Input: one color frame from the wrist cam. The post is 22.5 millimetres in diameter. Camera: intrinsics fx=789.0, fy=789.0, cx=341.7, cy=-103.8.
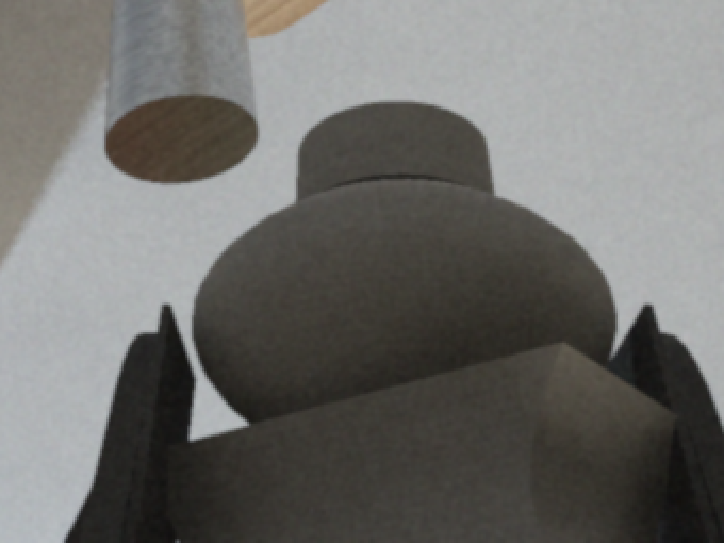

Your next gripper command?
Swing the gripped piece's back end 10° to the right, pivoting on its leading end. Move the gripped piece 30.0 mm to the left and 1.4 mm nearer to the camera. Then guide it straight on.
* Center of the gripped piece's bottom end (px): [392, 154]
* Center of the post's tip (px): [183, 141]
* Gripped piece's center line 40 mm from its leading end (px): [410, 488]
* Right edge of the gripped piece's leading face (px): [487, 153]
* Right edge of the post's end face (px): [258, 128]
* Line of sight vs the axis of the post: 56°
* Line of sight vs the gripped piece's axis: 59°
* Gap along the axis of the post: 7.6 mm
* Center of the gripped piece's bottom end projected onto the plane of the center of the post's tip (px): [381, 111]
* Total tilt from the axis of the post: 10°
